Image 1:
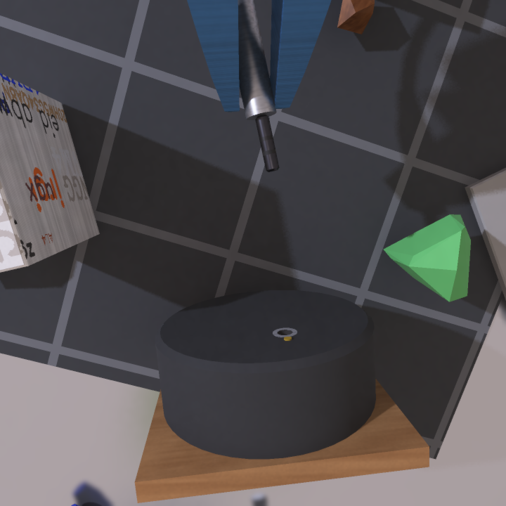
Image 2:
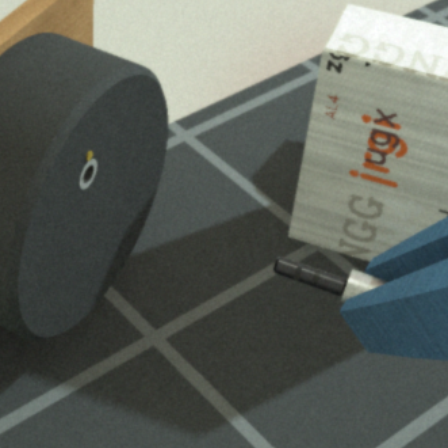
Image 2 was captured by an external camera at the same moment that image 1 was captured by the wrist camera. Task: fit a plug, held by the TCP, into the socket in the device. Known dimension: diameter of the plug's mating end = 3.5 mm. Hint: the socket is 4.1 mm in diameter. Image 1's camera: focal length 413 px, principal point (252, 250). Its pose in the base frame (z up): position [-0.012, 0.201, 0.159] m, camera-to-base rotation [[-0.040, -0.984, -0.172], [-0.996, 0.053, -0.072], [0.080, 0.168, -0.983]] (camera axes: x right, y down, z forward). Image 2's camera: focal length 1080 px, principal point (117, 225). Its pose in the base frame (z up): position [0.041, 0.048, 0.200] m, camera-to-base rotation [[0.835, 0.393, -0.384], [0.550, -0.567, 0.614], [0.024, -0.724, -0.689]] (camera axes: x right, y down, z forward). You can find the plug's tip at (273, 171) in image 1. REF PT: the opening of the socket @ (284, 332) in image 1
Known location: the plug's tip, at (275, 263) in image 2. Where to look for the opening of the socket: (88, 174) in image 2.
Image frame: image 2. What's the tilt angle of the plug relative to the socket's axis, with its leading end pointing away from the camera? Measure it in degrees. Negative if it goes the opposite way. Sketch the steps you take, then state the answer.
If it were straight, the plug would be seen about 77° from end-on
It's seen about 85° from end-on
Its back end leans 85 - 77 = 8° further from the camera, so its leading end points nearer to the camera
Final answer: -8
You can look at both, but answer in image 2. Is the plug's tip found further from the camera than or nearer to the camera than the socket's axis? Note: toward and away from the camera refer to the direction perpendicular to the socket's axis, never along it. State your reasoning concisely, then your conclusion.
Image 2: leading end at (275, 263), socket at (88, 174)
Image 1: leading end at (273, 171), socket at (284, 332)
Let g be the gap along the axis, d the offset away from image 2's camera, and s the offset downward in image 2
s ≈ 1.8 mm
In image 2 it looks 39.8 mm out along the axis: 0.91 g + 0.4 d = 39.8
In image 1 it looks -0.4 mm across the axis (right is positive): -0.78 d + 0.62 s = -0.4
Solving: g = 42.9 mm, d = 1.9 mm
Final answer: further
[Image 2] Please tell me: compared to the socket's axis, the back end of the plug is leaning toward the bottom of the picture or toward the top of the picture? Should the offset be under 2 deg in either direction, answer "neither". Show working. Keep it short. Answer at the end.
Leading end at (275, 263)
10 mm back along its center line: (325, 281)
If it were straight, that would be at (323, 284)
The difference has a component of 3.5 px toward the top of the picture
At about 5.3 px/mm, that's 3.5 / 5.3 = 0.7 mm
Its back end leans asin(0.7 / 10) = 4° that way, so its leading end points toward the bottom of the picture
Final answer: up
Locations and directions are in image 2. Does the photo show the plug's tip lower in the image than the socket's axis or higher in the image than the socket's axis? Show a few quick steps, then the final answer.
Leading end at (275, 263), socket at (88, 174)
Gap along the axis ≈ 42.6 mm
Pushed straight in, it lands at (88, 183)
Its miss has a component of 8.7 px toward the bottom of the picture
Scale that way ≈ 4.88 px/mm
Offset = 8.7 / 4.88 = 1.8 mm
Final answer: lower
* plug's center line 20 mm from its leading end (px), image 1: (256, 91)
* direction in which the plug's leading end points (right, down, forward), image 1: [0.22, 0.97, 0.13]
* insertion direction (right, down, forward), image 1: [0.07, 0.98, 0.17]
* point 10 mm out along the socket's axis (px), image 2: (130, 191)
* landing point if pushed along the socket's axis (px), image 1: (283, 329)
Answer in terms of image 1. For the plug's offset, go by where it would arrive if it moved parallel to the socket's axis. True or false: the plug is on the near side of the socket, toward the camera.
False
